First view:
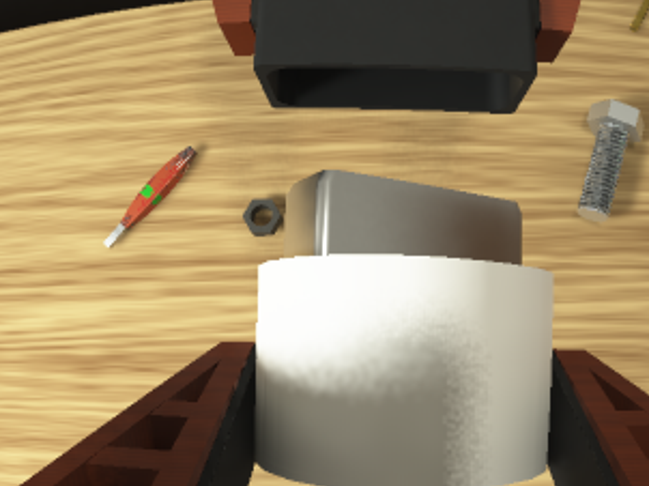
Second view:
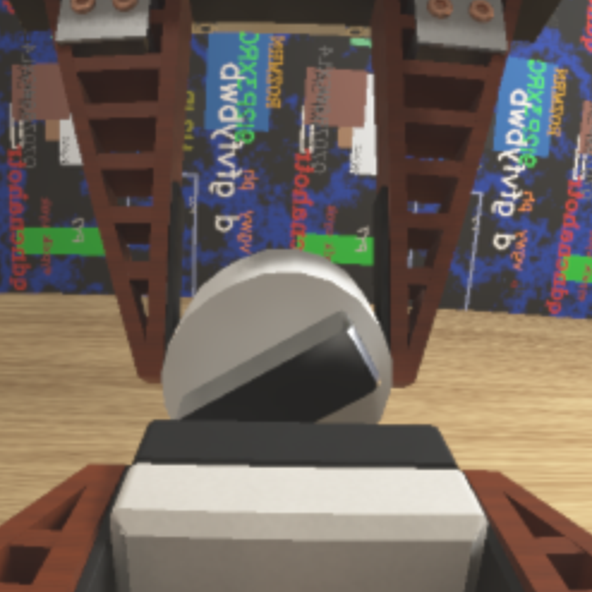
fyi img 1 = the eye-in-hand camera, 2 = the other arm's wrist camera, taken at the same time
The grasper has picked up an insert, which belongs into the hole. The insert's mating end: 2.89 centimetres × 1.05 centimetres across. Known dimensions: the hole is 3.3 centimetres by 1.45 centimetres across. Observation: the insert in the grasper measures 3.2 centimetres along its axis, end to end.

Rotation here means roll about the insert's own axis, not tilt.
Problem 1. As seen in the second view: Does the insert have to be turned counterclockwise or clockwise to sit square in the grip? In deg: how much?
Clockwise, 31°
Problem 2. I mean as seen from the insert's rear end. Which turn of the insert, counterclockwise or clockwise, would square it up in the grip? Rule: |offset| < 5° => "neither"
Counterclockwise
